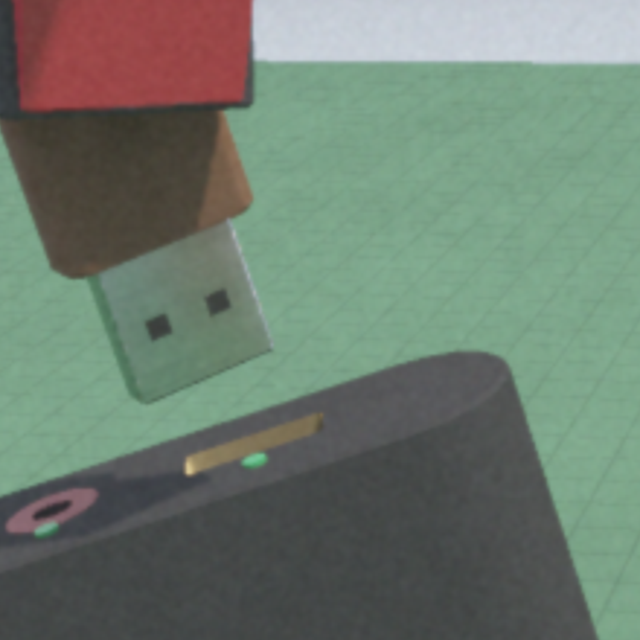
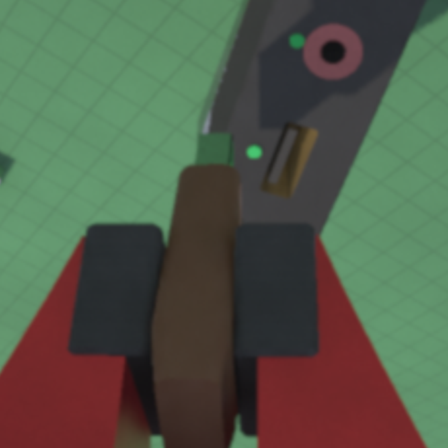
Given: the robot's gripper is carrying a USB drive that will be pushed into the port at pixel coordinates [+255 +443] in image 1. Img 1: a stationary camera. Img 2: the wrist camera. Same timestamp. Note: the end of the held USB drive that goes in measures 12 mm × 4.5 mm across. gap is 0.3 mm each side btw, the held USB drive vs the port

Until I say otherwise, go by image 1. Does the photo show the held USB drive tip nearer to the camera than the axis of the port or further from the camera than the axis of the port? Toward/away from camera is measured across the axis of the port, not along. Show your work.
Image 1: tip at (202, 373), port at (255, 443)
Image 2: tip at (217, 171), port at (288, 161)
Let g be the gap along the axis, d the offset away from image 1's camera, and s the offset to the right in image 1
s ≈ -2.2 mm
In image 1 it looks 6.9 mm out along the axis: 0.95 g + 0.3 d = 6.9
In image 2 it looks -9.7 mm across the axis (right is positive): 0.96 d - 0.26 s = -9.7
Solving: g = 10.6 mm, d = -10.7 mm
Final answer: Nearer
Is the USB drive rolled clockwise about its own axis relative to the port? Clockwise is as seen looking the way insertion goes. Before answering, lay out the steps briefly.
Across its tip, its midline runs from (136, 402) to (267, 345)
Matched to the port, that would run from (133, 396) to (272, 350)
So it's rolled about 19° anticlockwise
Final answer: No
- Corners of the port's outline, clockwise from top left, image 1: (187, 456), (322, 411), (324, 429), (185, 475)
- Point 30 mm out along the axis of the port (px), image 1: (142, 126)
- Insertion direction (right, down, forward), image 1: [0.29, 0.93, 0.22]
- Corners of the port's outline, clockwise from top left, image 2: (286, 120), (319, 130), (290, 199), (258, 190)
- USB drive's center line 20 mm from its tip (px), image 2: (208, 259)
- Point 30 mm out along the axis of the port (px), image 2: (293, 286)
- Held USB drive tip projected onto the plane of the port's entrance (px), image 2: (221, 135)
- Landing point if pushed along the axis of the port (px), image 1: (243, 488)
